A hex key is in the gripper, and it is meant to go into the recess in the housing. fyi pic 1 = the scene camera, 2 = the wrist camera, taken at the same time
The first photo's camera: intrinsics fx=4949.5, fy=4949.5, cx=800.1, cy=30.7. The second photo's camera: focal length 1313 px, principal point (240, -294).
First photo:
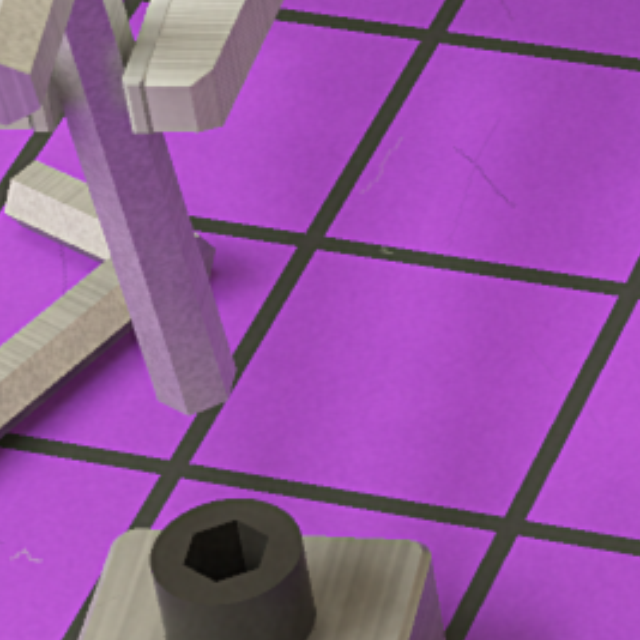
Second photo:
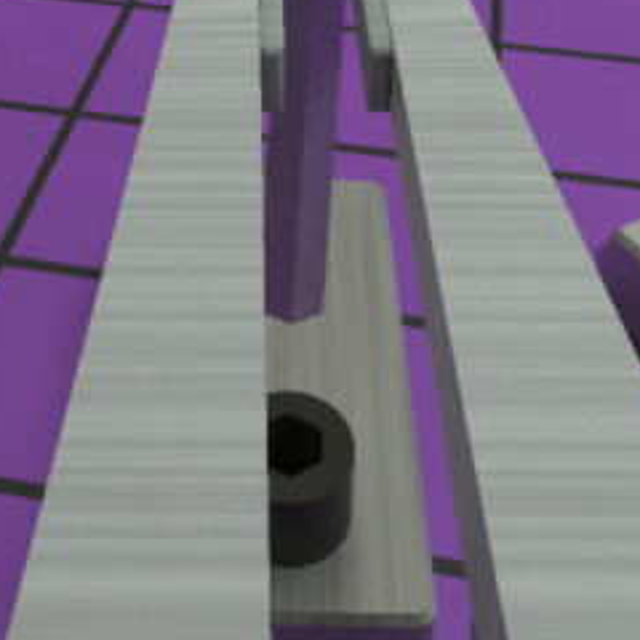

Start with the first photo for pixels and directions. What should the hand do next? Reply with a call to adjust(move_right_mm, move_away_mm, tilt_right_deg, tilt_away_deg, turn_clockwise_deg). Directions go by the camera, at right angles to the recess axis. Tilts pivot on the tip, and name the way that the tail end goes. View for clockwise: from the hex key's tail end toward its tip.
adjust(-0.4, -0.5, 4, 5, 1)
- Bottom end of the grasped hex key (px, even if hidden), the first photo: (198, 388)
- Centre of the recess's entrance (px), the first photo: (226, 550)
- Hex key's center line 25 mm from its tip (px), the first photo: (141, 211)
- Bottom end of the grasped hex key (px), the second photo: (289, 303)
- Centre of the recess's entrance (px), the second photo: (289, 444)
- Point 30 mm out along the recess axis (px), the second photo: (292, 236)
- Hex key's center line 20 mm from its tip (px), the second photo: (300, 143)
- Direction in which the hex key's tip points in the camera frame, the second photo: [-0.05, 0.97, 0.23]
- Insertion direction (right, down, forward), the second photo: [0.00, 0.95, 0.32]
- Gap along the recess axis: 21.4 mm
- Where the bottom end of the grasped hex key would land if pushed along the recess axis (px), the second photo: (287, 448)
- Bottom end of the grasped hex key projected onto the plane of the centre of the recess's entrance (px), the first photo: (229, 546)
